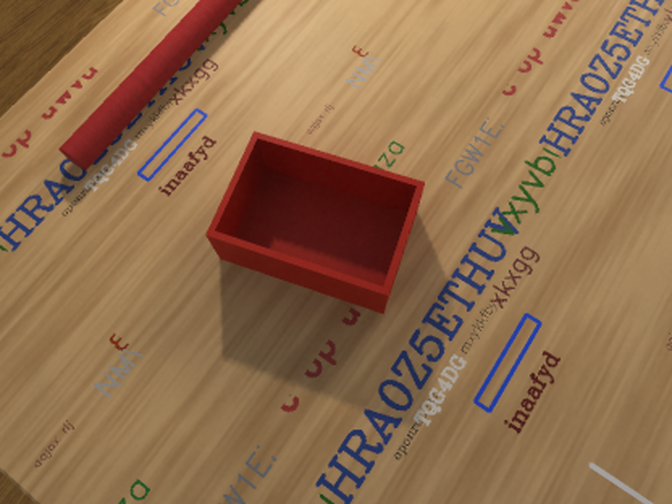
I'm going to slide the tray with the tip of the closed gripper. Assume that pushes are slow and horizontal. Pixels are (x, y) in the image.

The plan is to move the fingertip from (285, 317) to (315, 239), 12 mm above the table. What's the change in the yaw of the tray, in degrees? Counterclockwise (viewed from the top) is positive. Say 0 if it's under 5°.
0
